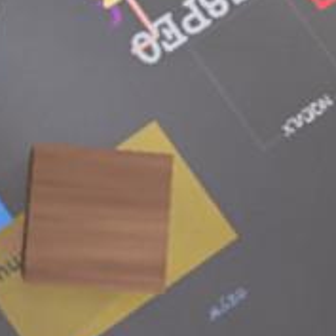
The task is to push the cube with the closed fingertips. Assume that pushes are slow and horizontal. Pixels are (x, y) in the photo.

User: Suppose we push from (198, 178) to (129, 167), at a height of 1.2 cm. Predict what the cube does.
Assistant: It slides, and turns counterclockwise by about 15° (seen from above).
